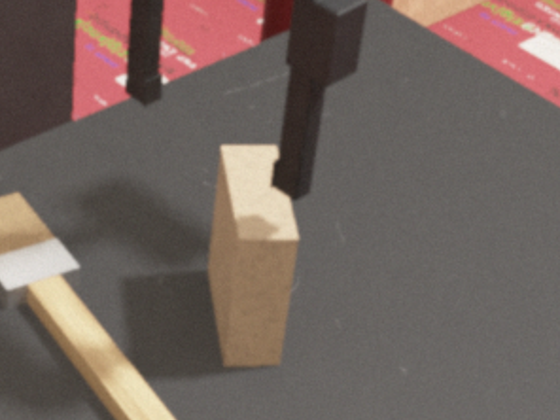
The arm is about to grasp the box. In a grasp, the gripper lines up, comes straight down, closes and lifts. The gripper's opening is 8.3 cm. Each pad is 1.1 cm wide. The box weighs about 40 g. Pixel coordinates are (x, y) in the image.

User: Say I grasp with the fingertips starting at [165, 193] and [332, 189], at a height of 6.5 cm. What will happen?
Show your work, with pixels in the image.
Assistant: Way in: clear.
The fingers overlap it by 1.5 cm from their tips.
Width at the pads: 2.7 cm
Once gripped, the pads press on it head-on.
Weight: about 40 g
Center of mass: [250, 255], 1.9 cm horizontally from the middle of where it's gripped
The pads can hold that.
Answer: It's held firmly, and lifts cleanly.
